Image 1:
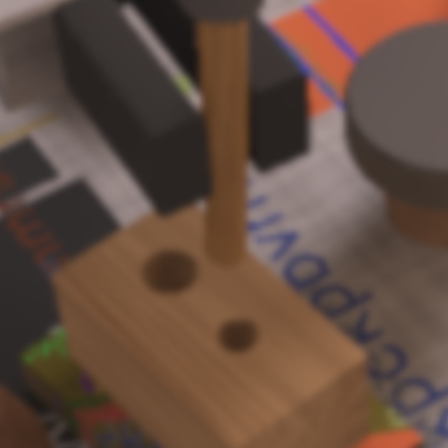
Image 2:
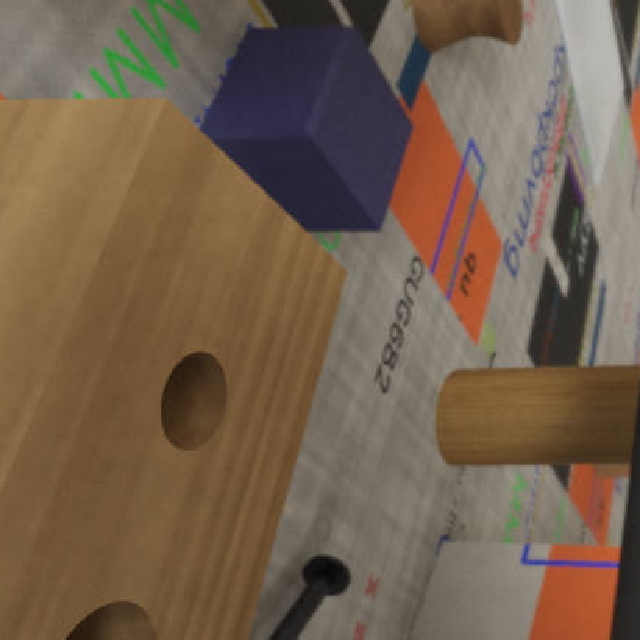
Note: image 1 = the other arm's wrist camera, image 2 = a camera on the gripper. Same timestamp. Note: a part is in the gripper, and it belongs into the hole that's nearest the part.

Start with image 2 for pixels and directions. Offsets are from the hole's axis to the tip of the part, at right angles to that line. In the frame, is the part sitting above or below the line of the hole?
Below
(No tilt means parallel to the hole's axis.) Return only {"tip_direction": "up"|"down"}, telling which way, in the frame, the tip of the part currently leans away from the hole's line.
{"tip_direction": "down"}
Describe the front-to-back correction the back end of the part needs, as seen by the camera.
Leaning away from the camera
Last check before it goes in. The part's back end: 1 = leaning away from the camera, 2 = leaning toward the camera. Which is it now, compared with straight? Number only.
2
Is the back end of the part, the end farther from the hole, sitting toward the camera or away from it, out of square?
Toward the camera
